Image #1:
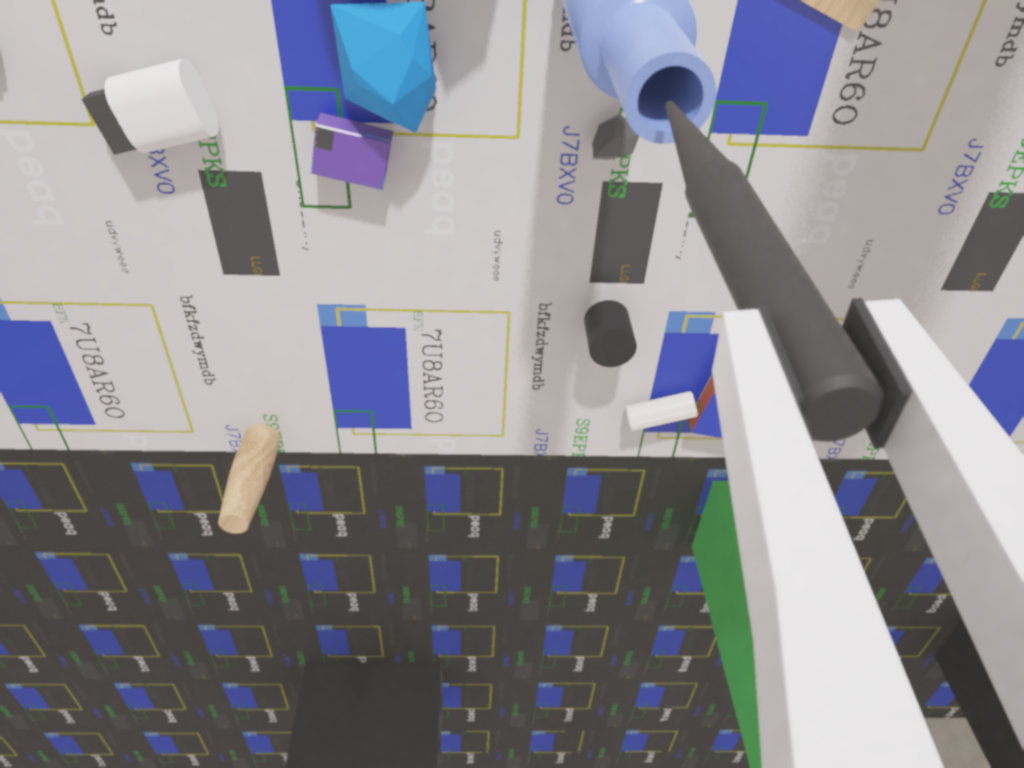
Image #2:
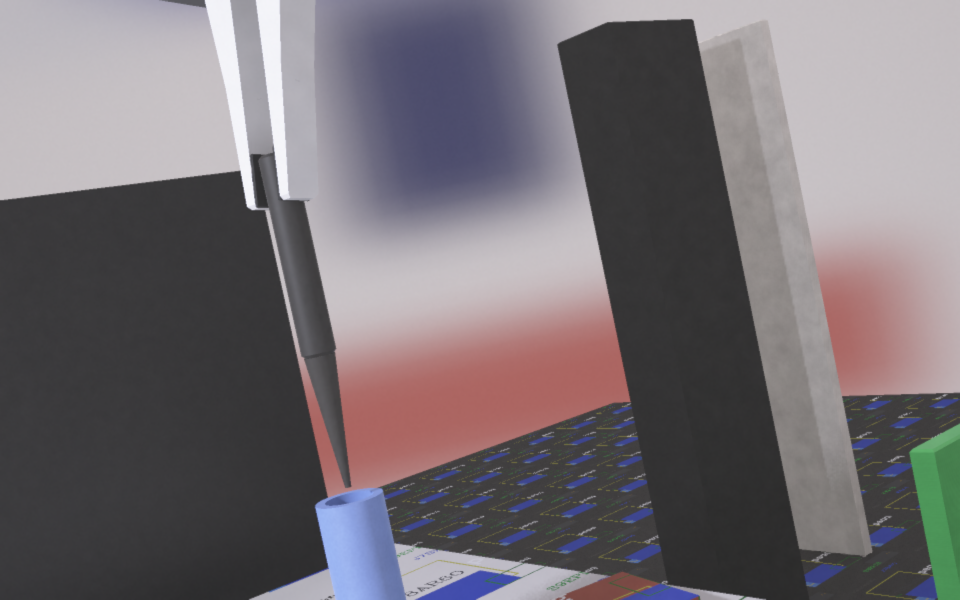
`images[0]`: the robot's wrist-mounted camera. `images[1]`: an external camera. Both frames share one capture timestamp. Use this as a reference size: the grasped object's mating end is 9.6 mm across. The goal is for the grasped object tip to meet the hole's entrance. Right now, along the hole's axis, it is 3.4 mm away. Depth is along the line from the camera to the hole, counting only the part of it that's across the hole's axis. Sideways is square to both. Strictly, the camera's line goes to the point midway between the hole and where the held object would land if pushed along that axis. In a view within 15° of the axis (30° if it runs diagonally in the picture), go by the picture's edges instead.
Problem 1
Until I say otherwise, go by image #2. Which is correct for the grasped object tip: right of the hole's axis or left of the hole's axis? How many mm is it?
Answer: Right, 0.4 mm
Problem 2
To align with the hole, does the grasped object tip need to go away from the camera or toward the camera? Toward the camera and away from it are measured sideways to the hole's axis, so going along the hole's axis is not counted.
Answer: Away
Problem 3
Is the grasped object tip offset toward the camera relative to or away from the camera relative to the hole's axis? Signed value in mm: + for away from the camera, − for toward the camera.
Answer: -0.7
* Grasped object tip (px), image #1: [669, 105]
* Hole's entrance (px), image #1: [670, 99]
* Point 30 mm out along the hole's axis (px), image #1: [699, 152]
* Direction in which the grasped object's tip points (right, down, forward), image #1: [-0.02, -0.64, 0.77]
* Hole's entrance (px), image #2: [349, 498]
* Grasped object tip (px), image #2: [348, 487]
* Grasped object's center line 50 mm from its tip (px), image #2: [313, 325]
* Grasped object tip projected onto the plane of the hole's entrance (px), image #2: [350, 498]
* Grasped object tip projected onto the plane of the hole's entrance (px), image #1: [666, 99]
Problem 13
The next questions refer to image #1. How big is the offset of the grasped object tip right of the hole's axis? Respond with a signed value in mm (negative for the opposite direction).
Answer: -0.7
